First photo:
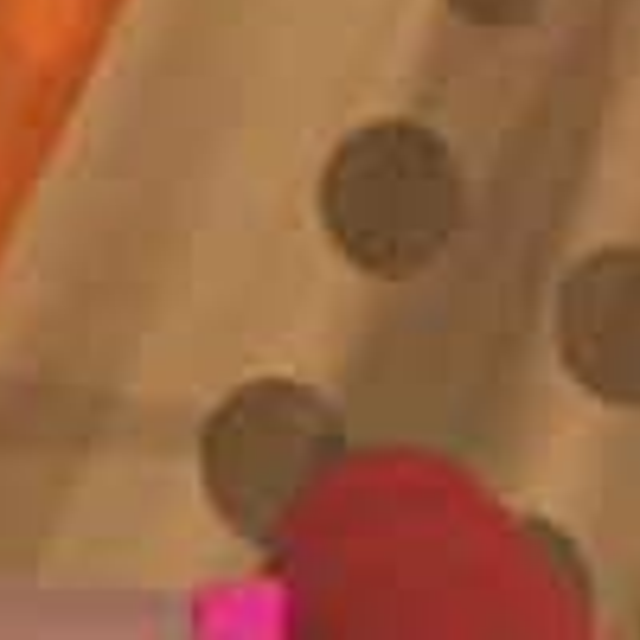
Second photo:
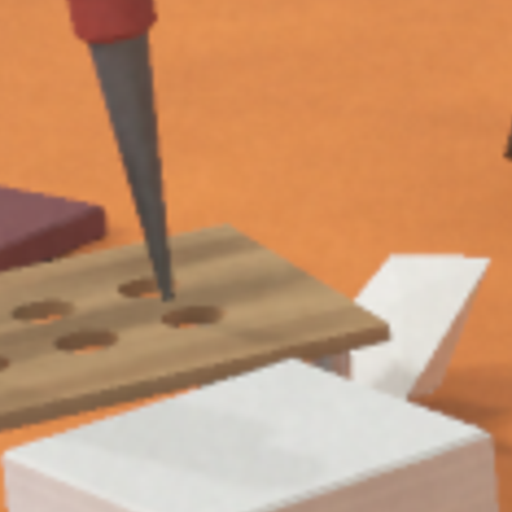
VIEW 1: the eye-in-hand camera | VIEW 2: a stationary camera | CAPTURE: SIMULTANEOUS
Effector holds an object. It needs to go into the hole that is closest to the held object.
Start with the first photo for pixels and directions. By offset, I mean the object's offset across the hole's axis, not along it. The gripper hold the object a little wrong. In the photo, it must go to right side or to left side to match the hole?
Left side

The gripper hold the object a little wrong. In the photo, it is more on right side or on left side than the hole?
Right side

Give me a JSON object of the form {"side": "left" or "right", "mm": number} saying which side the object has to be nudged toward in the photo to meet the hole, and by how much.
{"side": "left", "mm": 2.8}

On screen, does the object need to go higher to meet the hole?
No

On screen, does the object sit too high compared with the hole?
Yes

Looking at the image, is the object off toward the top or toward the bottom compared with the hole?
It's off toward the top of the image.

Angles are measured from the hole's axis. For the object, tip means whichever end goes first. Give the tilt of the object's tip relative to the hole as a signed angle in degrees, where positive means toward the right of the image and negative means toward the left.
-6°

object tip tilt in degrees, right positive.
-6

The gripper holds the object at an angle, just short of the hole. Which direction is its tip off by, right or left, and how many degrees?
Left, 6 degrees
